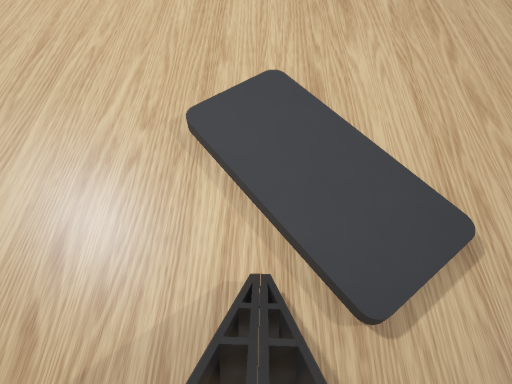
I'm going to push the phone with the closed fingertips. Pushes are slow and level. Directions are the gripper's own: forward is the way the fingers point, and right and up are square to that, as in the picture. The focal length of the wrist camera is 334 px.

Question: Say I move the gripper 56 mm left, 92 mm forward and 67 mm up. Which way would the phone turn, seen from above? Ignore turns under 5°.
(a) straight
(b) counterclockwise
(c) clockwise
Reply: a
